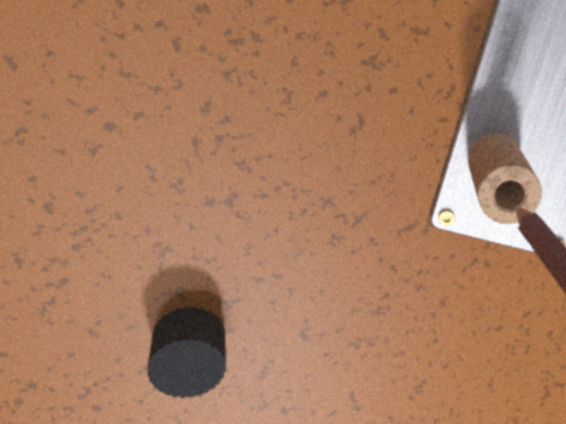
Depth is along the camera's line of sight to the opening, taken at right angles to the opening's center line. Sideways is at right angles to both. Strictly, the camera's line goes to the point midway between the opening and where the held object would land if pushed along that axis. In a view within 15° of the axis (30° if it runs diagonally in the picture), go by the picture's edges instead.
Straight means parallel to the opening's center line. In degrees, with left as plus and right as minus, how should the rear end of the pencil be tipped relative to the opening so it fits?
+8°

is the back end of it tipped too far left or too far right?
right

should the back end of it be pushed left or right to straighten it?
left

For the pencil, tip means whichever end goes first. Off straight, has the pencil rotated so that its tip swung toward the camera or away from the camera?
Toward the camera
